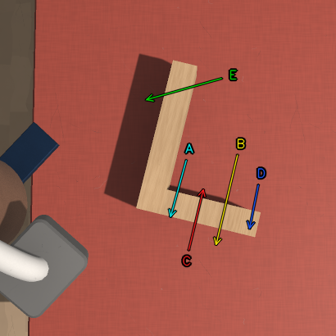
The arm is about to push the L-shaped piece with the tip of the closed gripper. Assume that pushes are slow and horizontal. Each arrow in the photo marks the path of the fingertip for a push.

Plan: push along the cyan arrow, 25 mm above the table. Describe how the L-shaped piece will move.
It slides along with almost no turn.
